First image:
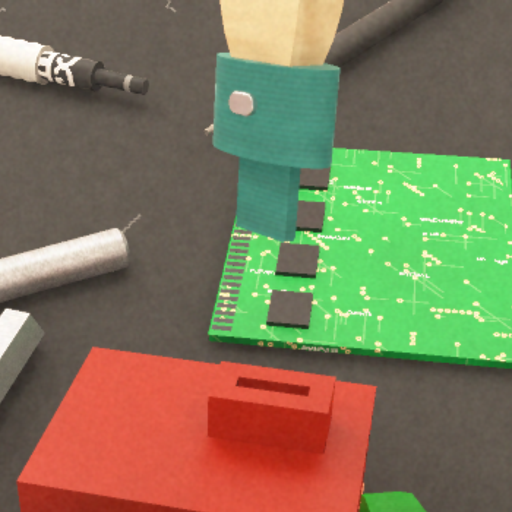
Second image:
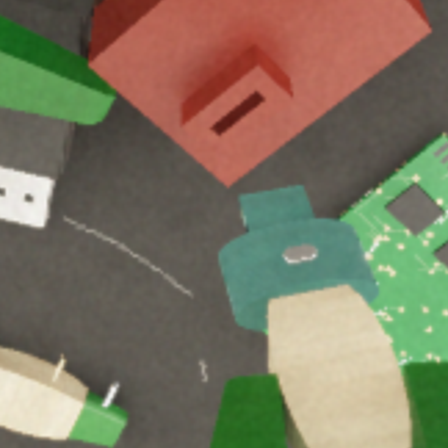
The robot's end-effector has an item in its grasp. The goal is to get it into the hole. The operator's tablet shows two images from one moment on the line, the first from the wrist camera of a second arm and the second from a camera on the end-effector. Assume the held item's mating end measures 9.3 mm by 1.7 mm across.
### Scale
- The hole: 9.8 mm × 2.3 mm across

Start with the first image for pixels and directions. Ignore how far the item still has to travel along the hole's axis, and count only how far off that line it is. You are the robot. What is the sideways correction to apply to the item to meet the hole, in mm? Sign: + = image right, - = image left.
+2.2 mm
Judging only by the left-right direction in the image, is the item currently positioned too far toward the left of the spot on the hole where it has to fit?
Yes
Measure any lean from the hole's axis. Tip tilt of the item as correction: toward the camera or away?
As correction, the tip should be tilted 13° away from the camera.
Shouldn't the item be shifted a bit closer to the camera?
Yes
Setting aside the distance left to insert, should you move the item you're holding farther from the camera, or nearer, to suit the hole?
Nearer
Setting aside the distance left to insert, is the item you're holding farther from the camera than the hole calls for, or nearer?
Farther
